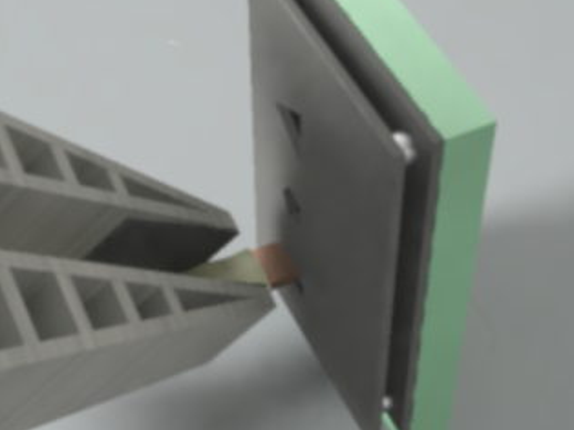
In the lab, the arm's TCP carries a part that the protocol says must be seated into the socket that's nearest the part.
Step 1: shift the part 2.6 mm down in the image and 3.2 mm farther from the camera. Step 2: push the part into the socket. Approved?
Yes. It's already straight, so go ahead.

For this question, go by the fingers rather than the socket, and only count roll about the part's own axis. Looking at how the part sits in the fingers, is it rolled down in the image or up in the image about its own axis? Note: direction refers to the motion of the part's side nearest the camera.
up
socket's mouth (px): (292, 274)
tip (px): (288, 260)
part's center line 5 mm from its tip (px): (262, 269)
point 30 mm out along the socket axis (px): (132, 335)

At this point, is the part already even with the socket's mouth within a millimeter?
yes
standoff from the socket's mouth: 0.6 mm
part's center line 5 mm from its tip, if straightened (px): (262, 270)
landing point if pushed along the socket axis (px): (291, 259)
